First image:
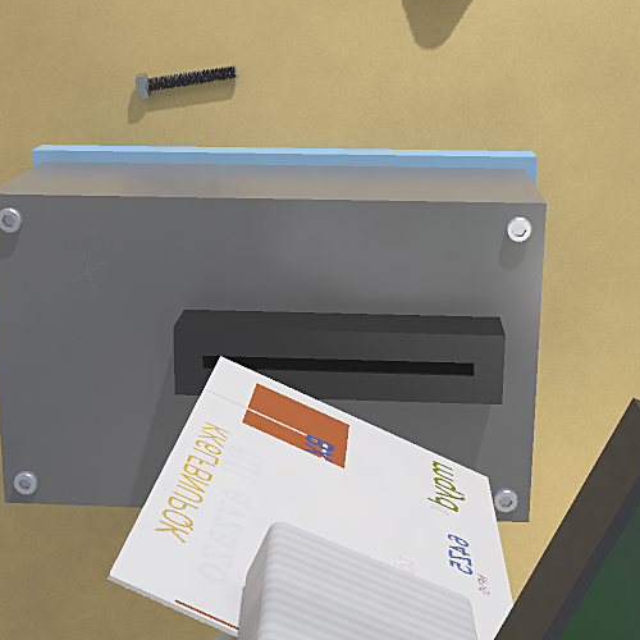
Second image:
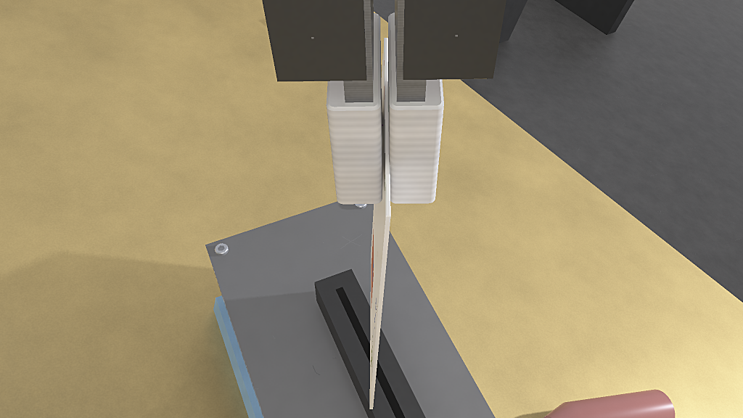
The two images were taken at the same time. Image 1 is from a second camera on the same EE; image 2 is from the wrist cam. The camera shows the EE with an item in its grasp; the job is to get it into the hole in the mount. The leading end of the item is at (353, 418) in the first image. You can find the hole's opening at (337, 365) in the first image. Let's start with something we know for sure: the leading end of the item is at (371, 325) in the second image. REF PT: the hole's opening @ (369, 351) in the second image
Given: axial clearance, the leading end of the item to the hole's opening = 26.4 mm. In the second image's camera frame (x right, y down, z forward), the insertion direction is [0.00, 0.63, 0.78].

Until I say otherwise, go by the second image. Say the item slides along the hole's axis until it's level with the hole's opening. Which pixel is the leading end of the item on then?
(371, 363)

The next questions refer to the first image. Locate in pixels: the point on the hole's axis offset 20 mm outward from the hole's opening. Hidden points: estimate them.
(331, 400)

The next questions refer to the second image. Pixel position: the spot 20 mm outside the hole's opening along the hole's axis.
(369, 322)

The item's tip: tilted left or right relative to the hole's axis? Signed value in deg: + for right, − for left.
-2

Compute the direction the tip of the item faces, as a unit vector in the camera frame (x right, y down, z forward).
[-0.04, 0.64, 0.77]

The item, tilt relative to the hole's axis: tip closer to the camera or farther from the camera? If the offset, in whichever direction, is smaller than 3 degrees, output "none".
none

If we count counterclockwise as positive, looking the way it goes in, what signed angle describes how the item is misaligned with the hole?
-24°

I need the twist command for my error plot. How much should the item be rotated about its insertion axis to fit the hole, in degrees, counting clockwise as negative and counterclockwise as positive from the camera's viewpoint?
24°

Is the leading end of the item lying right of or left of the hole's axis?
right

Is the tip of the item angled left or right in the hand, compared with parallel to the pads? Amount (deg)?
left, 3 degrees

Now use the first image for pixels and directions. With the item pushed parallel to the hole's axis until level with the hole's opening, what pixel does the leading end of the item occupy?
(358, 371)

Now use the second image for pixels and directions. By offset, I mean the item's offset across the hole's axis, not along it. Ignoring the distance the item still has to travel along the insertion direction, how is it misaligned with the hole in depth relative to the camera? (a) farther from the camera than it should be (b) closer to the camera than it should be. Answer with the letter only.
b

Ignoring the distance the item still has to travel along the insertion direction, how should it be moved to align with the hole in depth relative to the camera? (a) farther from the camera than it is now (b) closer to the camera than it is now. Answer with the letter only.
a

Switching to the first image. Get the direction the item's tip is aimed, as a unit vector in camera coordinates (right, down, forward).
[0.08, -0.21, 0.97]

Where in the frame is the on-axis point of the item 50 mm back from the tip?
(341, 536)

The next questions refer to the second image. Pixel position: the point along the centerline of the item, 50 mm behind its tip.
(379, 223)
